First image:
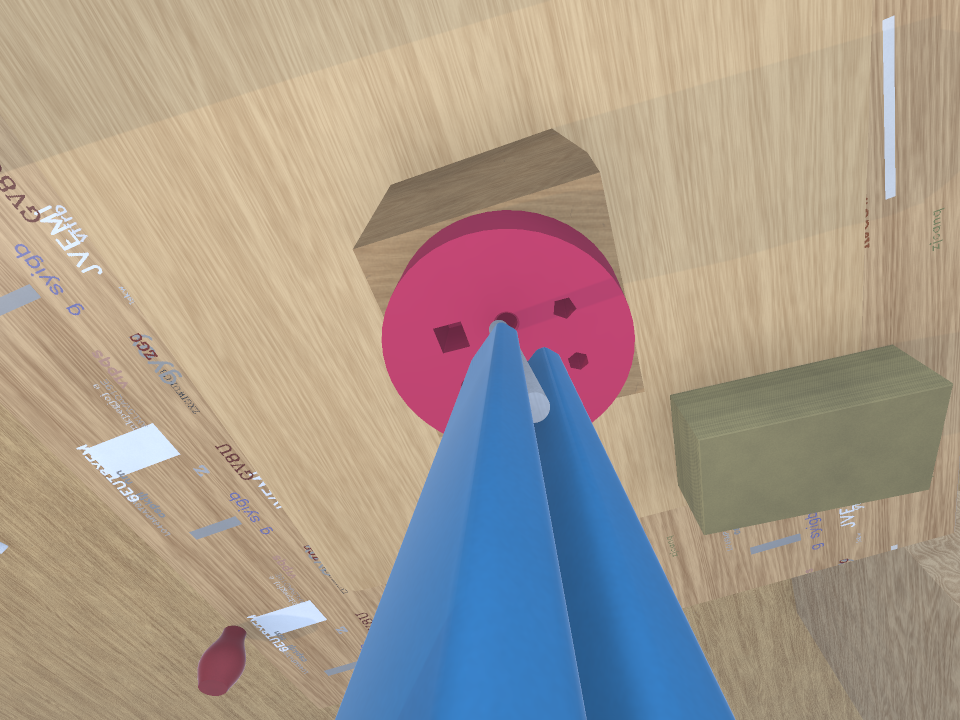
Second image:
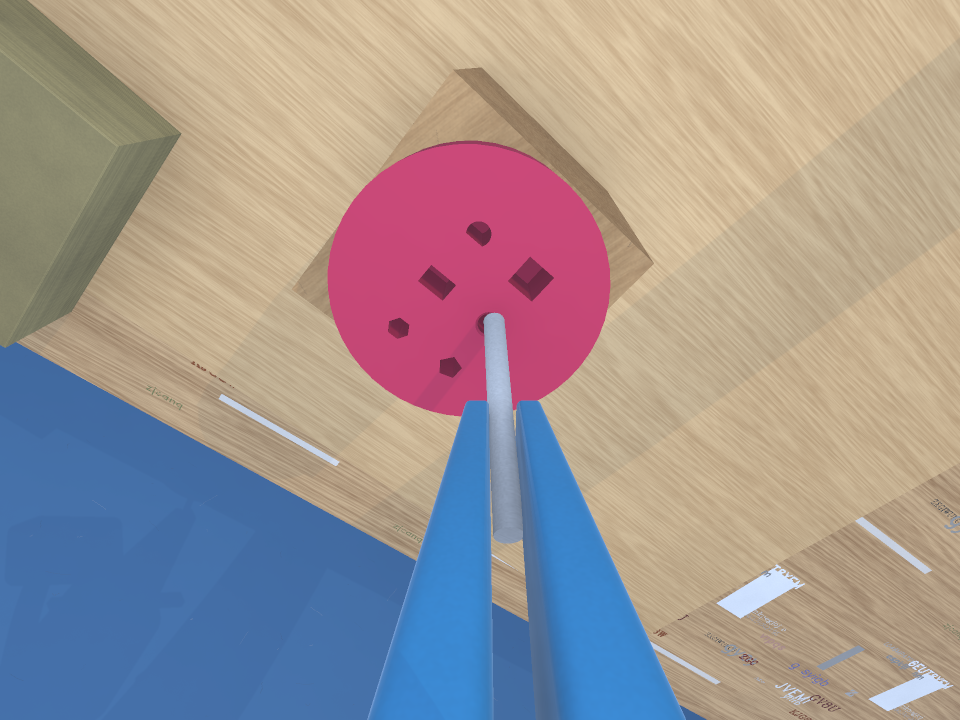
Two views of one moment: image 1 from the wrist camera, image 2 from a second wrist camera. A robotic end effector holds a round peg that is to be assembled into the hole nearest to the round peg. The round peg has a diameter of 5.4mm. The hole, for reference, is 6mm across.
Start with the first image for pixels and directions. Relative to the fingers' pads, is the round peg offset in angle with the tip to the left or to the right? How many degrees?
Right, 2°
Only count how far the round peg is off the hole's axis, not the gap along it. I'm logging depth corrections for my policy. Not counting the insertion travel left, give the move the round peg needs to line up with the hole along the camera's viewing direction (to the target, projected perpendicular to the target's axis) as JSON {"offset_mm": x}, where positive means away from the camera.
{"offset_mm": -1.0}
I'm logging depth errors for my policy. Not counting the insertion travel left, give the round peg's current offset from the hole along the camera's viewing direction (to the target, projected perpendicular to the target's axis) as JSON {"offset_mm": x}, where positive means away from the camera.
{"offset_mm": 1.0}
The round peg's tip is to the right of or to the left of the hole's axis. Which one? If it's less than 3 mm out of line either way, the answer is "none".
none
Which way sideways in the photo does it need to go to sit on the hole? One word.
right
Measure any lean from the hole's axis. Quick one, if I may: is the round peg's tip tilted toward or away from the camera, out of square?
Away
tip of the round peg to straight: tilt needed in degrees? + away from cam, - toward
-15°
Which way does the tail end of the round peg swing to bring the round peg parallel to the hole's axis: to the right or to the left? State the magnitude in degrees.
Left, 7°
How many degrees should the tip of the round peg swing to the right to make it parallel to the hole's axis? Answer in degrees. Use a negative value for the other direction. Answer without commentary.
+7
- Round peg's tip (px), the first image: [498, 329]
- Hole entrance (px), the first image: [506, 323]
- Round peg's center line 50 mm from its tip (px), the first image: [524, 386]
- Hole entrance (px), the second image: [488, 325]
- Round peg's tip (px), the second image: [494, 321]
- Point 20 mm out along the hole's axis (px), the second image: [489, 356]
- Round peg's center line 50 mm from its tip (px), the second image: [505, 482]
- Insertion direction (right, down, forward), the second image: [0.00, -0.42, 0.91]
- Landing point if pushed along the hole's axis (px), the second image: [493, 318]
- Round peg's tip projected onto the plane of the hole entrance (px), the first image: [499, 326]
